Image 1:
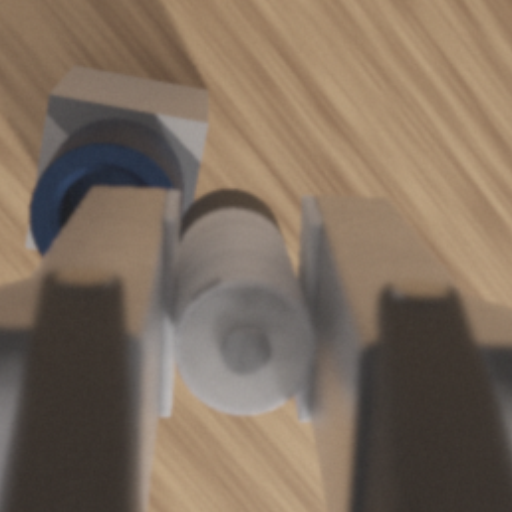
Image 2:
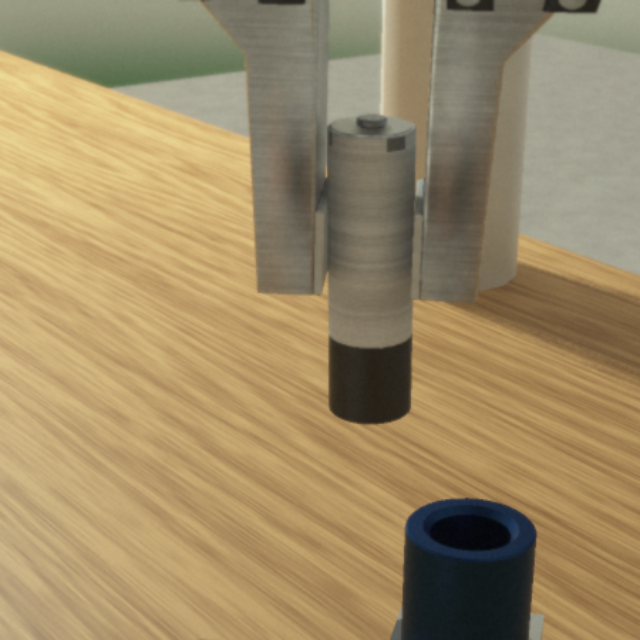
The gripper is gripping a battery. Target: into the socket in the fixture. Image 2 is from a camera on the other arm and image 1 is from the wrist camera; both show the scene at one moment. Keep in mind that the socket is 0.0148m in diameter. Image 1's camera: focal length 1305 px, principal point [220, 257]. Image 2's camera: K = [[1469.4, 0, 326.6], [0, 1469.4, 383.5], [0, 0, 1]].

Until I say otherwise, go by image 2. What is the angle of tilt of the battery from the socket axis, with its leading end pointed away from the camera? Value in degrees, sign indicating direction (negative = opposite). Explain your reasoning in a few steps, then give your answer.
If it were straight, the battery would be seen about 66° from end-on
It's seen about 65° from end-on
Its back end leans 66 - 65 = 1° nearer to the camera, so its leading end points further from the camera
Answer: 1

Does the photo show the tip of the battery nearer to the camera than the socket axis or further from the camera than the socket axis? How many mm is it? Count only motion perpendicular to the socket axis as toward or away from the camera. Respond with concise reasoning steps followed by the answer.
Image 2: leading end at [369, 408], socket at [470, 527]
Image 1: leading end at [228, 238], socket at [104, 218]
Let g be the gap along the axis, d the offset away from image 2's camera, and s the offset to the right in image 2
s ≈ -18.8 mm
In image 2 it looks 19.4 mm out along the axis: 0.88 g + 0.47 d + 0.02 s = 19.4
In image 1 it looks -2.8 mm out along the axis: 0.24 g + 0.93 d + 0.28 s = -2.8
Solving: g = 24.4 mm, d = -3.7 mm
Answer: 3.7 mm nearer

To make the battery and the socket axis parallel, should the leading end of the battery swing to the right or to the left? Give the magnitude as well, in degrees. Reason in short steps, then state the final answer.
Leading end at [369, 408]
50 mm back along its center line: [371, 125]
If it were straight, that would be at [377, 123]
The difference has a component of 5.4 px to the left
At about 6.23 px/mm, that's 5.4 / 6.23 = 0.9 mm
Its back end leans asin(0.9 / 50) = 1° that way, so its leading end points to the right
Answer: 1° left

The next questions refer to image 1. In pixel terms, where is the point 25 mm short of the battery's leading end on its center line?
[235, 285]

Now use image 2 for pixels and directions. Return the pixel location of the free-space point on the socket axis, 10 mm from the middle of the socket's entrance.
[473, 478]

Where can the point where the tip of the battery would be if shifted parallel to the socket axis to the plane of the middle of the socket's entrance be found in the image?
[366, 531]

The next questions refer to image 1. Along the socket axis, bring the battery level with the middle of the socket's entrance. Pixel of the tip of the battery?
[226, 201]

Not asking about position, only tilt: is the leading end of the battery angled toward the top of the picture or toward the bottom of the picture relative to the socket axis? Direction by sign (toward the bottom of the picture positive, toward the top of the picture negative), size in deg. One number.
1
